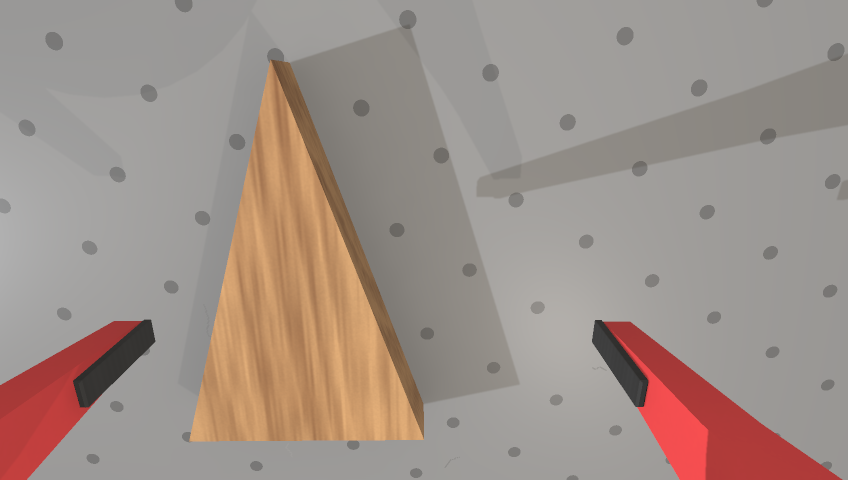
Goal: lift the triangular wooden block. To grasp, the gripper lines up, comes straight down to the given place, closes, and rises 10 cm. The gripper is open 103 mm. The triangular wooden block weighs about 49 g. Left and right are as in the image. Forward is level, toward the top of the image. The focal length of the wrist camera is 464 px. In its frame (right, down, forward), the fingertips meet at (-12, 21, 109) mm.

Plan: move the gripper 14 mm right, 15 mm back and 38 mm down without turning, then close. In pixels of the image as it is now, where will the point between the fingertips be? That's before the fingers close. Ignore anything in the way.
(430, 311)

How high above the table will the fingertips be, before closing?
7 mm

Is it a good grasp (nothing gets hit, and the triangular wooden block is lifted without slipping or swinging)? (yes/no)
no

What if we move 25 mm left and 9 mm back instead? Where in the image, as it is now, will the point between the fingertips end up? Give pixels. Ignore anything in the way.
(273, 364)
